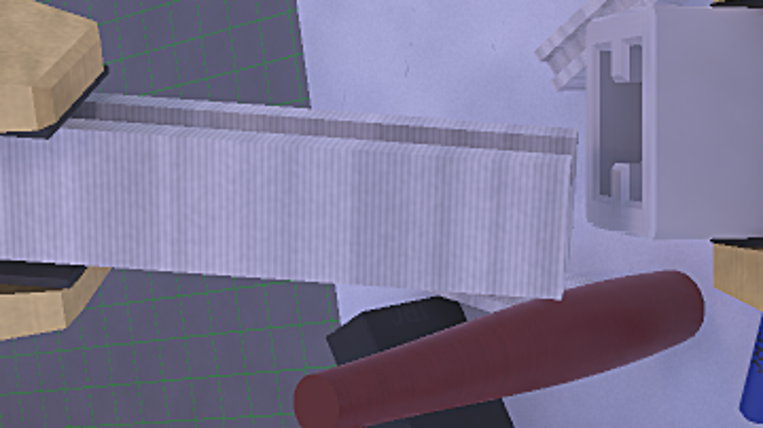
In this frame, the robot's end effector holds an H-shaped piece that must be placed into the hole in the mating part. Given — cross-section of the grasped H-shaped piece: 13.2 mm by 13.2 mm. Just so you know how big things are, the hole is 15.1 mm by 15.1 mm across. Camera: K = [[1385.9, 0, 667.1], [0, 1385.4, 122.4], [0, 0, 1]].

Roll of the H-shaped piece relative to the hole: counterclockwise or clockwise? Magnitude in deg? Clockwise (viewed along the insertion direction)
15 deg clockwise
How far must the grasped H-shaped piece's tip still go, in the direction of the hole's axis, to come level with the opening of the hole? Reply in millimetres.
4.7 mm
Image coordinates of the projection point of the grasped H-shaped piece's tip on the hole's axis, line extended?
[570, 122]
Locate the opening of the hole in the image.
[615, 122]
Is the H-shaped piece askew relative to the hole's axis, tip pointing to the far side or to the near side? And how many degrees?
18 deg to the near side
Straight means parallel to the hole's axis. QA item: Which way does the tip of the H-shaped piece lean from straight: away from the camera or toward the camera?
The tip leans 18° toward the camera.
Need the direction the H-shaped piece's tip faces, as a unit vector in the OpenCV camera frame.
[1.00, 0.07, 0.02]
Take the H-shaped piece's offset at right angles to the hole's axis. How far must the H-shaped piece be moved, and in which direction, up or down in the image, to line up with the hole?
8.7 mm up
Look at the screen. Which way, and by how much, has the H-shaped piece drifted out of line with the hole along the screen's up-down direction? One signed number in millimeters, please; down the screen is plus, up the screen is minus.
+8.7 mm
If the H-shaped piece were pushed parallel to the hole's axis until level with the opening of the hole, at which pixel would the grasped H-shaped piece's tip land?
[616, 210]
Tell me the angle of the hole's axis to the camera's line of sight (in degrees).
72
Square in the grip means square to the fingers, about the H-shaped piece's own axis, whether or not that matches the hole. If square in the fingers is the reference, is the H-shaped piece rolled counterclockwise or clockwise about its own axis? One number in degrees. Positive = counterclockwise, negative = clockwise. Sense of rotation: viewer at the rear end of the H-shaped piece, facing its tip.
12
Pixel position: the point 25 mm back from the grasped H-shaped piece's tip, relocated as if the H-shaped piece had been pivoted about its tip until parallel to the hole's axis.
[307, 217]
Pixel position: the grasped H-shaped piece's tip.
[570, 211]
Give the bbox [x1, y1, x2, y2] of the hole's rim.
[594, 43, 640, 202]
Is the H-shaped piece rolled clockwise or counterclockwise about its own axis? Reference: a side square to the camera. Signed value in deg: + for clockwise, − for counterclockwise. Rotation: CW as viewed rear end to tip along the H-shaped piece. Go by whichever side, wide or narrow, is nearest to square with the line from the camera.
19
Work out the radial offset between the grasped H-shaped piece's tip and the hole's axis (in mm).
8.7
